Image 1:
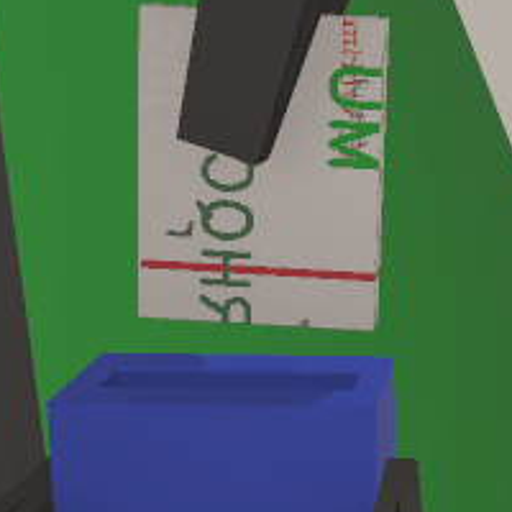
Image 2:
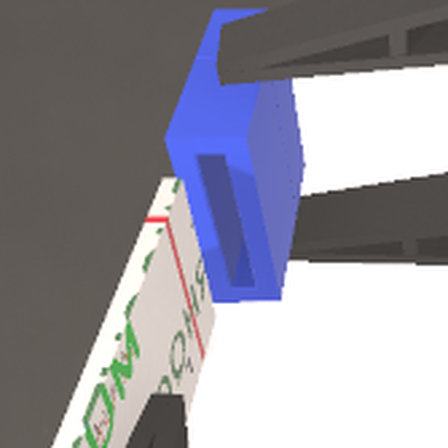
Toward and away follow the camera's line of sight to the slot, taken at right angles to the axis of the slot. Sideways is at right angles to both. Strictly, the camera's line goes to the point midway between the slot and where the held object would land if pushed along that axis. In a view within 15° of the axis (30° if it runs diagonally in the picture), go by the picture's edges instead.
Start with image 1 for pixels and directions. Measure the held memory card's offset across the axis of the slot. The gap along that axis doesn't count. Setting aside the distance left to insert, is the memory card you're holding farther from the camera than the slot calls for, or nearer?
Farther
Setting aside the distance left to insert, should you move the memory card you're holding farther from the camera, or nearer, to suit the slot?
Nearer
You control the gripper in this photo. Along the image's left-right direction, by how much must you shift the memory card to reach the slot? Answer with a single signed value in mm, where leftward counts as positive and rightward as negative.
+2.9 mm
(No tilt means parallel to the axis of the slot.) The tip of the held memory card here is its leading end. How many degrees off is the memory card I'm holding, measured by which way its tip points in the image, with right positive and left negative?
-3°
